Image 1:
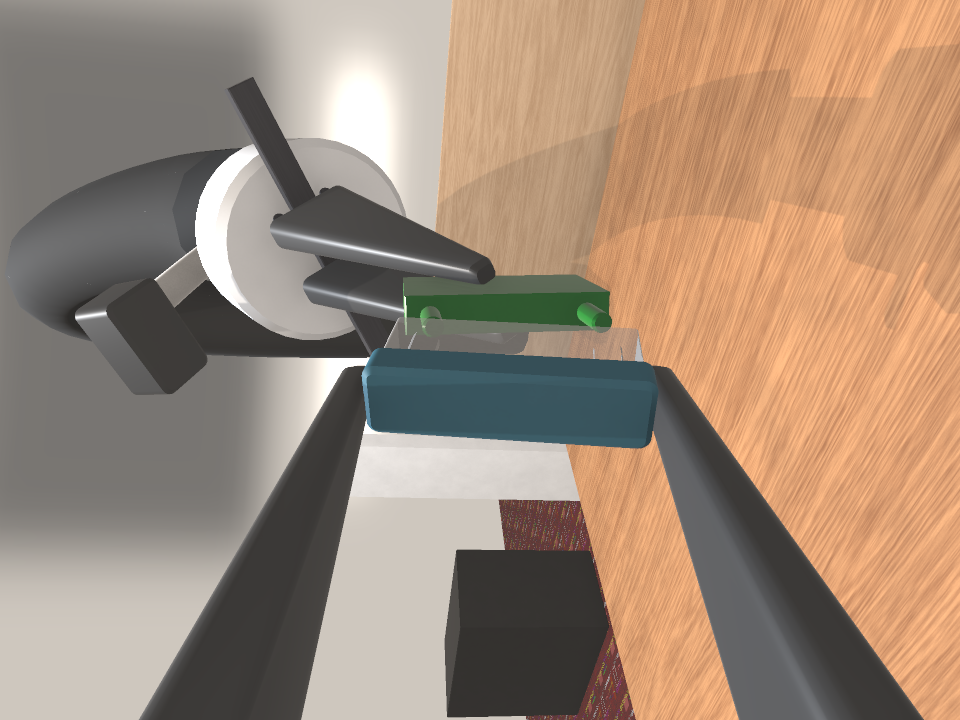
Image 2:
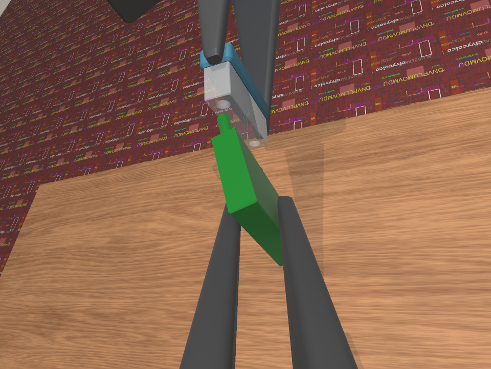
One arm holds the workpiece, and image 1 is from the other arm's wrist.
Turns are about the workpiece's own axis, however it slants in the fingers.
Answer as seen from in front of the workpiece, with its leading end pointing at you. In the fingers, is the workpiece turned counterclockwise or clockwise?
clockwise
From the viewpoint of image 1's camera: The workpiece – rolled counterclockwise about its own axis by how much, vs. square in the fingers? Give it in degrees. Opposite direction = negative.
-23
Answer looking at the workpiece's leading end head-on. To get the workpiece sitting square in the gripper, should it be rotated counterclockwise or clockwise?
counterclockwise
